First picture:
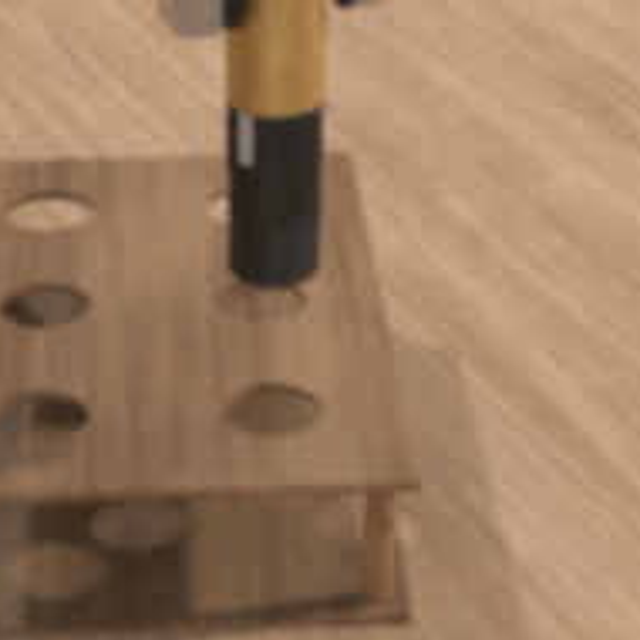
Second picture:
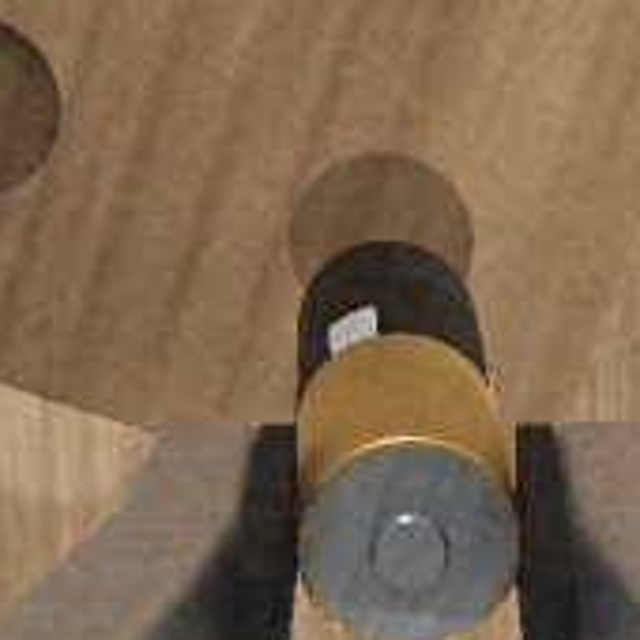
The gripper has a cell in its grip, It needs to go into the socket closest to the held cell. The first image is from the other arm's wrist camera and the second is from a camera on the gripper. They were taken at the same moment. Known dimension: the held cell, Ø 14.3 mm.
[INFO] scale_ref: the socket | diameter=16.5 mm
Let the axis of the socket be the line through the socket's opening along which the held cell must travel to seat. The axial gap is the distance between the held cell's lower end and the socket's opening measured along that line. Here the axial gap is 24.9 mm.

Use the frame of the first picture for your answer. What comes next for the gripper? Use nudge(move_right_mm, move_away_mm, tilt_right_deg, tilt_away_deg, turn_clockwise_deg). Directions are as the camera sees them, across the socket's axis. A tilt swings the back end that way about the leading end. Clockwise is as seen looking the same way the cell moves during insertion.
nudge(-0.1, 0.3, 0, 0, 0)
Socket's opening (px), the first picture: [271, 409]
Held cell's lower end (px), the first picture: [273, 268]
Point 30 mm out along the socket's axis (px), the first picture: [272, 236]
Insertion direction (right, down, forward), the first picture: [0.01, 0.75, 0.66]
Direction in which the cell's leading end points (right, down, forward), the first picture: [0.00, 0.75, 0.66]
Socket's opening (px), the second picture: [380, 243]
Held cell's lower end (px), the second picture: [386, 326]
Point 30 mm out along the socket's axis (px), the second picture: [388, 340]
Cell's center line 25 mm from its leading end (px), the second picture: [396, 423]
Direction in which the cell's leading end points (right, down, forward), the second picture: [-0.03, -0.31, 0.95]
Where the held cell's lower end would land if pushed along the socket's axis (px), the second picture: [380, 247]
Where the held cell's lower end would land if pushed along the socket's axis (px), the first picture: [272, 410]
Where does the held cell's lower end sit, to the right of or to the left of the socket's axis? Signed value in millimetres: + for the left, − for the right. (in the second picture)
0.0
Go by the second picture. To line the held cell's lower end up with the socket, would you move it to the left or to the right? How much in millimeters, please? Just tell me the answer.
0.0 mm
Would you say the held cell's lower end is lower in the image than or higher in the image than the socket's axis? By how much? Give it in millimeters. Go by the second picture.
Lower, 0.3 mm
